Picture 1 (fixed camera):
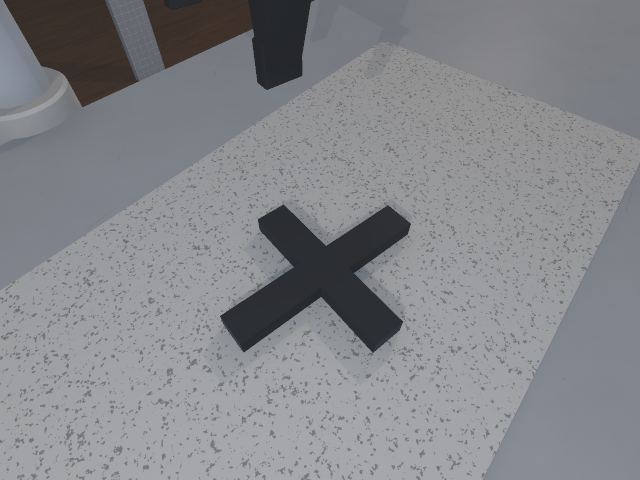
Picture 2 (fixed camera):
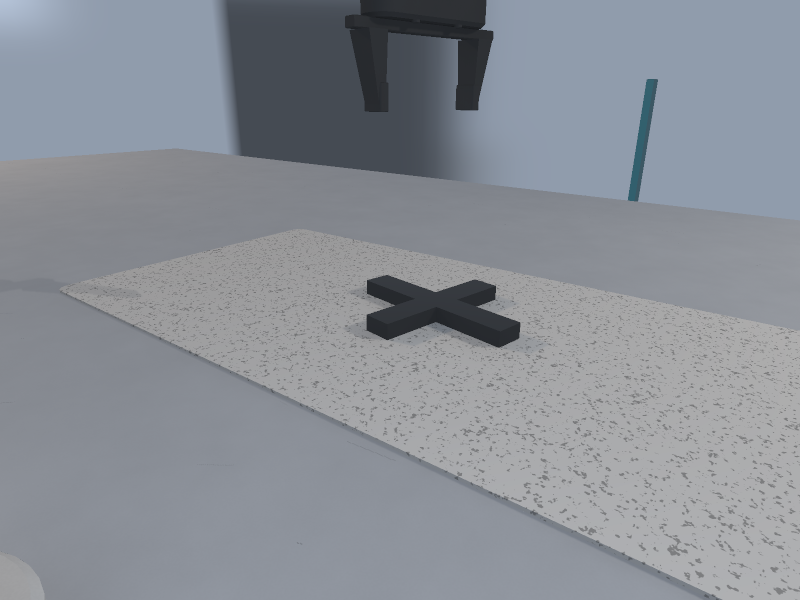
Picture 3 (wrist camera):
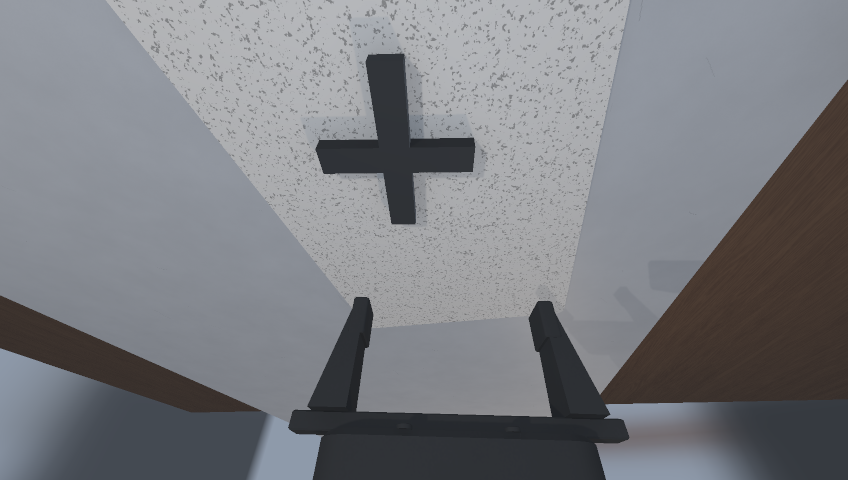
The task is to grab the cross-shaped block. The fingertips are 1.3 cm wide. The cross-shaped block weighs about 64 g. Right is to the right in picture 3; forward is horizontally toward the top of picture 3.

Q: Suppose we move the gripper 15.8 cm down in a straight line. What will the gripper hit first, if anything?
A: The cross-shaped block
